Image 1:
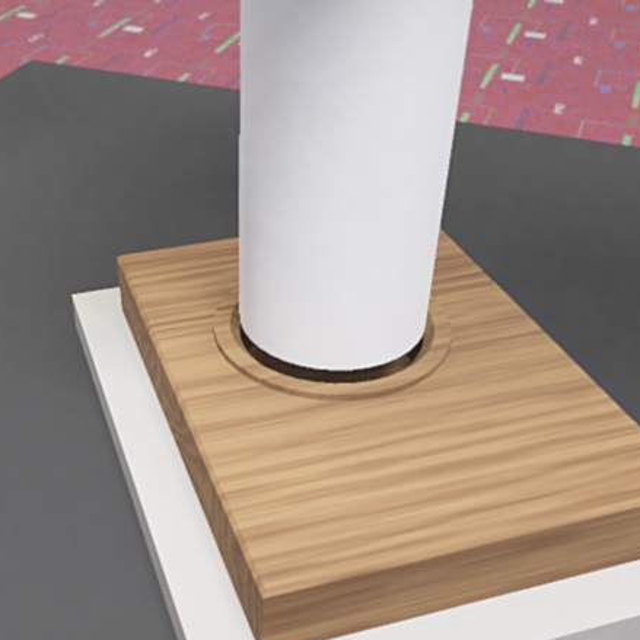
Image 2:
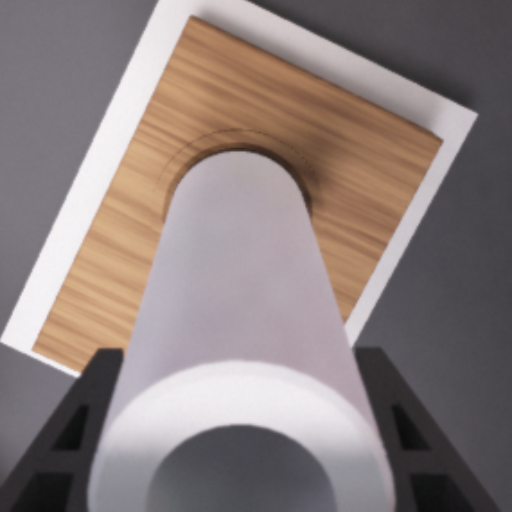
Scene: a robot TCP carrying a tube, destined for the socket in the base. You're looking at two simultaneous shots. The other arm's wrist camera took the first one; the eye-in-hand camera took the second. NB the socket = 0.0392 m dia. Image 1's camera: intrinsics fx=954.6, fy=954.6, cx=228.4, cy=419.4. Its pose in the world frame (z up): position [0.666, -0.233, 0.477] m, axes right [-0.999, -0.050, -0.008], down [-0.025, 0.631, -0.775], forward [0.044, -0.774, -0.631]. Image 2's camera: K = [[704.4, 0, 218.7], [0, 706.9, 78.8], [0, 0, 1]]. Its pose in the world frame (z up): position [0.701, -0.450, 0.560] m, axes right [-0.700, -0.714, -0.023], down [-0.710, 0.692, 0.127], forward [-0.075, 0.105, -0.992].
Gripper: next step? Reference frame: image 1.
It's lined up and straight, so guide it straight in.
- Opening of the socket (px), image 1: (331,322)
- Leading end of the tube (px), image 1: (331,315)
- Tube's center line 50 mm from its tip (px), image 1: (349,78)
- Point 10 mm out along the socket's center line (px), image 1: (334,281)
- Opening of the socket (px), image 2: (237,216)
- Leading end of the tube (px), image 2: (237,218)
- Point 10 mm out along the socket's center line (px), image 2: (237,228)
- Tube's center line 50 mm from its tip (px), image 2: (238,294)
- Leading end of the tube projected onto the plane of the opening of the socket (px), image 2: (237,216)
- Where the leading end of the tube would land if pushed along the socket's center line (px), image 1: (331,322)
